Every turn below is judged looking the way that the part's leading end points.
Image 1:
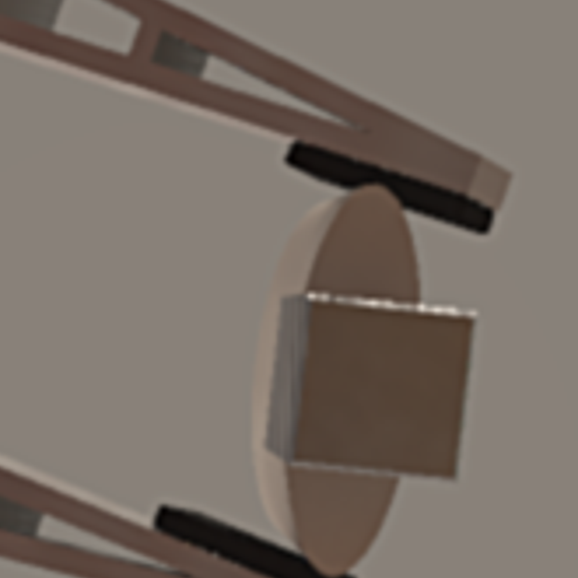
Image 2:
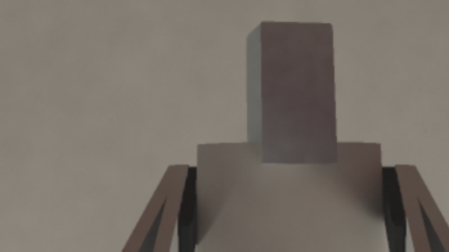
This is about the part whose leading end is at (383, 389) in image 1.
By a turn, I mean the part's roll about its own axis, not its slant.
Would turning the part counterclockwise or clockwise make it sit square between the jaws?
Counterclockwise
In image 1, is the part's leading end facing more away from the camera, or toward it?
Toward
